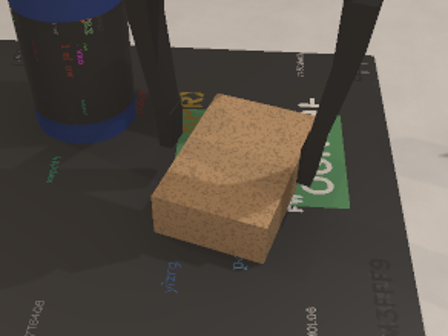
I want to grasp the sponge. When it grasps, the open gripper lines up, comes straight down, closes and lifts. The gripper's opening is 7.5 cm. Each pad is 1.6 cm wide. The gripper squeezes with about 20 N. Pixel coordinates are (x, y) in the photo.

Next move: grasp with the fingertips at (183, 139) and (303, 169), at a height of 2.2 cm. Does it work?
Yes.
